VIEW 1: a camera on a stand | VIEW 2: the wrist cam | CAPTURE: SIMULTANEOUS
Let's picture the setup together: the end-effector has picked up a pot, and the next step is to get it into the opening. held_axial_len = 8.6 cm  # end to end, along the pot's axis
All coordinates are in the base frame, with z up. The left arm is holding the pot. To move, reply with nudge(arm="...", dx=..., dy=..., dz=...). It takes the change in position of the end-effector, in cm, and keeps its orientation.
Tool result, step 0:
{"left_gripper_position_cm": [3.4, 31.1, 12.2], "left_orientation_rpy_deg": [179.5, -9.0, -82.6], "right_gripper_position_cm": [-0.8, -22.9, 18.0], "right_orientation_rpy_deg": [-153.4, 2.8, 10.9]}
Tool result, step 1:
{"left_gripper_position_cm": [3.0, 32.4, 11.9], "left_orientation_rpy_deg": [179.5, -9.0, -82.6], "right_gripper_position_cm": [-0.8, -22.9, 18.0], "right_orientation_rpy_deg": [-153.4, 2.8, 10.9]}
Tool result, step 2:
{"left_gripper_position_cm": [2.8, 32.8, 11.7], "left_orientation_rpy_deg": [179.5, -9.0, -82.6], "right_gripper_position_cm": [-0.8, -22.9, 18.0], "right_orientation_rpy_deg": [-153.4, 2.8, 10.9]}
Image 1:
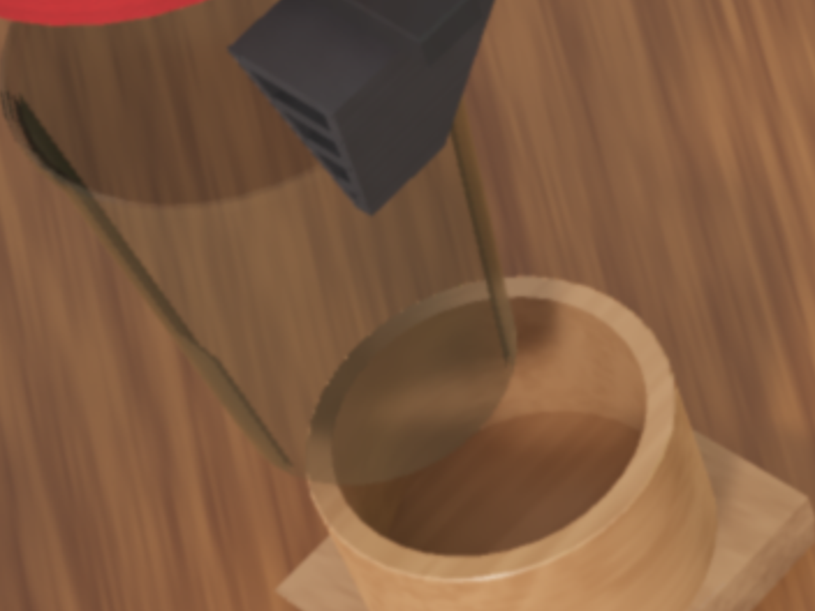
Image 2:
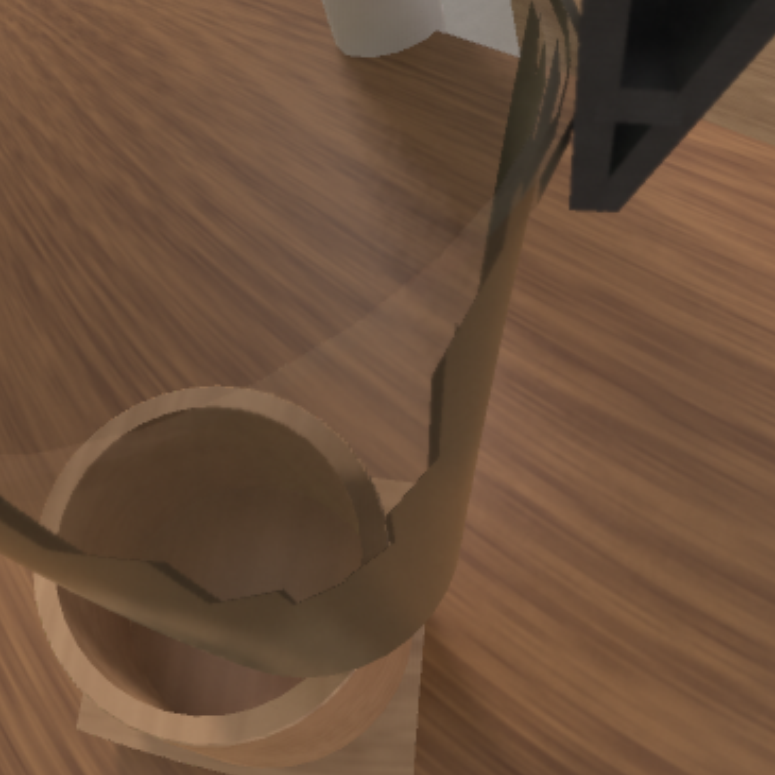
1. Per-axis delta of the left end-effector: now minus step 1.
[-0.2, 0.4, -0.2]
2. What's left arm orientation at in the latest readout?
[179.5, -9.0, -82.6]
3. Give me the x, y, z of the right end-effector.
[-0.8, -22.9, 18.0]
